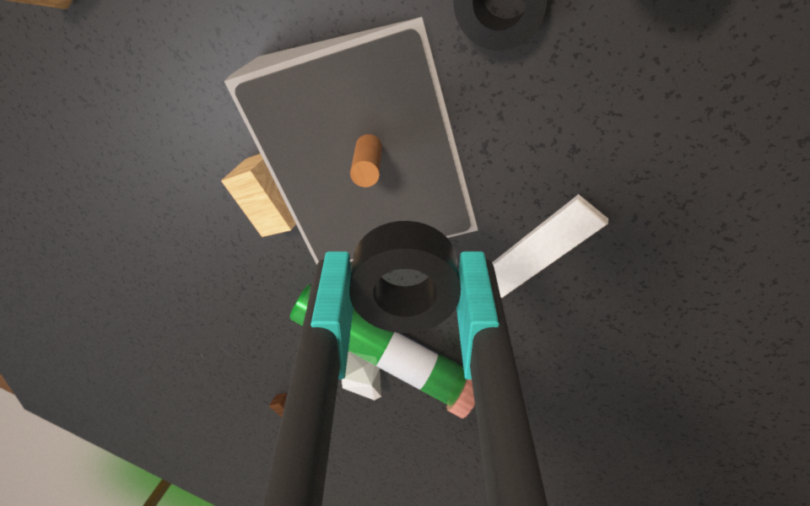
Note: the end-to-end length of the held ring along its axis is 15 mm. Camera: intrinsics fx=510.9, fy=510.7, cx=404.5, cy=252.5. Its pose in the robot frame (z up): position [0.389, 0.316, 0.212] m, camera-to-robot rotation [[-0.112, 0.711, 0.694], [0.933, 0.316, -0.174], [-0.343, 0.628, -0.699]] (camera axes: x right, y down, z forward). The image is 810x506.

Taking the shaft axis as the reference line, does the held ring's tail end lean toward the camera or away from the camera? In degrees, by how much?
1° away
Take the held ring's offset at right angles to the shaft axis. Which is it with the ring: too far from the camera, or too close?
Too close to the camera, 1.9 mm.
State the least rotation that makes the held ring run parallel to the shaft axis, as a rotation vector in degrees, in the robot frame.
[0, -1, 0]
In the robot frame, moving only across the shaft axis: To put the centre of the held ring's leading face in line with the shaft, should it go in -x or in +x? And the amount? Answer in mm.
2.2 mm +x
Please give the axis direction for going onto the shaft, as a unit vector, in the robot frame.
[0.15, -0.32, -0.94]
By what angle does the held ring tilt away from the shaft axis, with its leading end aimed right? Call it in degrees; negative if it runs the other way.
0
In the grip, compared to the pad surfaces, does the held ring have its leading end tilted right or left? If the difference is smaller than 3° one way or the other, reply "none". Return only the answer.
none
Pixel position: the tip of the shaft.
(364, 174)
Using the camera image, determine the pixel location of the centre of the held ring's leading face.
(405, 263)
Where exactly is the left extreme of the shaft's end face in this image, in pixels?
(350, 173)
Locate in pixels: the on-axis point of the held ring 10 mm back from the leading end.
(405, 283)
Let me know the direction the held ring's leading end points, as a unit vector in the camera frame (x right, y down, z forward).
[0.00, -0.60, 0.80]
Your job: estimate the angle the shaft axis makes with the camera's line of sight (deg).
27
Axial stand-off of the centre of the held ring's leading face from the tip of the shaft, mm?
64.3 mm
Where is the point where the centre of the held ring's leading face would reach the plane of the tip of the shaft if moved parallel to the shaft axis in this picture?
(405, 173)
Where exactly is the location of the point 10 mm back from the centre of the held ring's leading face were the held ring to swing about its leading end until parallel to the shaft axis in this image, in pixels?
(404, 282)
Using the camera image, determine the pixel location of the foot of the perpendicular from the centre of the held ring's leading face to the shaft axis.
(351, 264)
